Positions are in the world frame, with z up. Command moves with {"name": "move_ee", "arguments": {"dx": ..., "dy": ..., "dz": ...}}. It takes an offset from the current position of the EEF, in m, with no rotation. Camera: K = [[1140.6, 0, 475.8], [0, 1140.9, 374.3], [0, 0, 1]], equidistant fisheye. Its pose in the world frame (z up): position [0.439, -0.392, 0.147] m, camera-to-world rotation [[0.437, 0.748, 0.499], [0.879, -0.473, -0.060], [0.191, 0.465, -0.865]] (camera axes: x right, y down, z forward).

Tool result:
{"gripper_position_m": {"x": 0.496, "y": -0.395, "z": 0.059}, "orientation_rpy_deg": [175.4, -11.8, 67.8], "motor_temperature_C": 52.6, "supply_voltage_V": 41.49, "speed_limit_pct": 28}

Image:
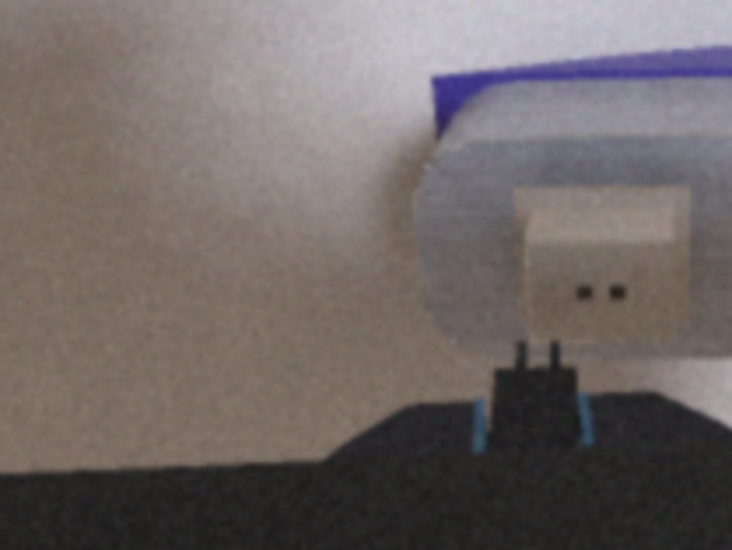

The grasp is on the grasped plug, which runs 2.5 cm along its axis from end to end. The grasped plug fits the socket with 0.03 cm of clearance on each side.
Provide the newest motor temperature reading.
52.6 C
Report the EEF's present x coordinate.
0.496
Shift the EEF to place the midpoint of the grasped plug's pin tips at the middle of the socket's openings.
{"name": "move_ee", "arguments": {"dx": -0.001, "dy": 0.008, "dz": -0.002}}
